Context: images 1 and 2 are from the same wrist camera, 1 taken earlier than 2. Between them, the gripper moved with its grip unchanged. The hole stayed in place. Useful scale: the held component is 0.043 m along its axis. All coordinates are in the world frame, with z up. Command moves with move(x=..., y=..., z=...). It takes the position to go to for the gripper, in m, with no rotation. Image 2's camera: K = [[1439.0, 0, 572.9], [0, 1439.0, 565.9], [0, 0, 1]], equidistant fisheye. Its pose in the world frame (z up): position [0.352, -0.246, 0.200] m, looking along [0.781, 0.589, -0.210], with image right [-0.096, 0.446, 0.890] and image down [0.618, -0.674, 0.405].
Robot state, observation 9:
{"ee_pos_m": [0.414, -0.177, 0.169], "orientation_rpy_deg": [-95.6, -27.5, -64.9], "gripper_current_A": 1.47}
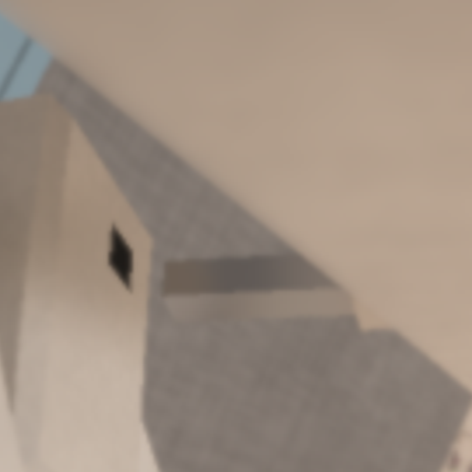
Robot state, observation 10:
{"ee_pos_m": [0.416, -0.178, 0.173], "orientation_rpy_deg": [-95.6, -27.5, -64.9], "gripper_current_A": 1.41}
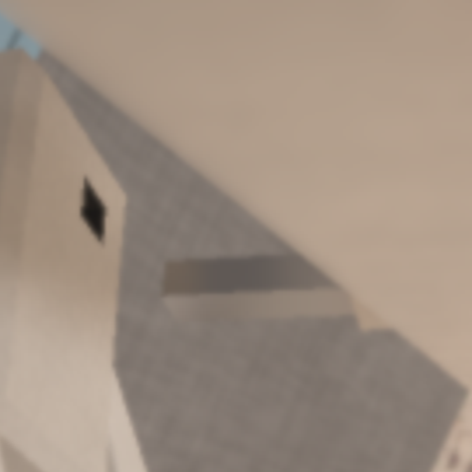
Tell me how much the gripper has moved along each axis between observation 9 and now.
[0.002, -0.001, 0.004]
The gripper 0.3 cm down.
move(x=0.416, y=-0.178, z=0.170)
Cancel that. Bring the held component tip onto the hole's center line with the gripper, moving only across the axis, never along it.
move(x=0.412, y=-0.174, z=0.170)
